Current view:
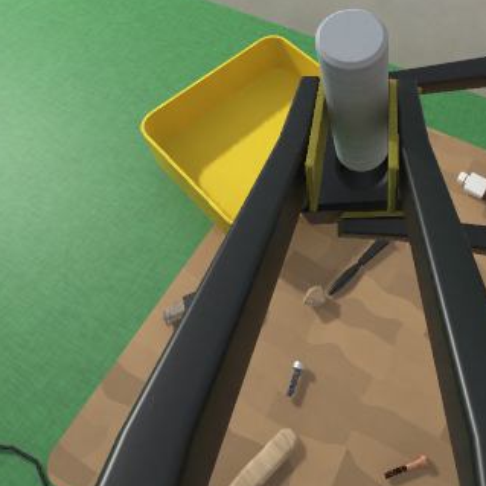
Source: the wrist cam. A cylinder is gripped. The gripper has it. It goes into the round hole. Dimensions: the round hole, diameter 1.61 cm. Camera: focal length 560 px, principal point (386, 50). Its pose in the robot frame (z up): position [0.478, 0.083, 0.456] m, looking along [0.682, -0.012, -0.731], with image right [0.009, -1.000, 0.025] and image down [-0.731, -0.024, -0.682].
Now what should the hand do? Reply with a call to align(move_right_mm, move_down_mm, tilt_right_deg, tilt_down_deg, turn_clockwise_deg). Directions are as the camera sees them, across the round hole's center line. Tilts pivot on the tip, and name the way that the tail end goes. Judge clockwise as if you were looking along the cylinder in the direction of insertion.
align(0.1, -1.5, 1, 10, 0)
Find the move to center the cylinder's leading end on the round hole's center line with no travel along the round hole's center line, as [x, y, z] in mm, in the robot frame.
[1.4, -0.1, 0.5]
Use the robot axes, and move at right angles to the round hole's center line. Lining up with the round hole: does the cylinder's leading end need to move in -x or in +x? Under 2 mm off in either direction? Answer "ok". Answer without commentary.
ok
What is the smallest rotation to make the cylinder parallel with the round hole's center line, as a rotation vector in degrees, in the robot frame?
[1, -10, 0]
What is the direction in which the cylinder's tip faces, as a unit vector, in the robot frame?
[0.16, -0.03, -0.99]
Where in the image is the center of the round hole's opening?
(364, 162)
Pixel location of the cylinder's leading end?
(362, 147)
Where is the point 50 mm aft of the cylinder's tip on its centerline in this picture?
(353, 52)
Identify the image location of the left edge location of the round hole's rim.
(340, 162)
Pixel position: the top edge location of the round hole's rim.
(364, 138)
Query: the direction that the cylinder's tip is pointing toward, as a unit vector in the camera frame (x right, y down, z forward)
[0.00, 0.56, 0.83]
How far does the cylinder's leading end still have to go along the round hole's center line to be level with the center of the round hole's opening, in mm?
Can't tell exactly from nearly end-on: probably 14 to 34 mm. A look from the side would settle it.
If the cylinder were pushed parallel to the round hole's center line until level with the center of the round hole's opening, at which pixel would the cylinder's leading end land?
(363, 167)
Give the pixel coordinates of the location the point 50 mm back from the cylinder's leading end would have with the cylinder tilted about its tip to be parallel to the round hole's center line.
(357, 87)
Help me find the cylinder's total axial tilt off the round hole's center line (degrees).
9.6°
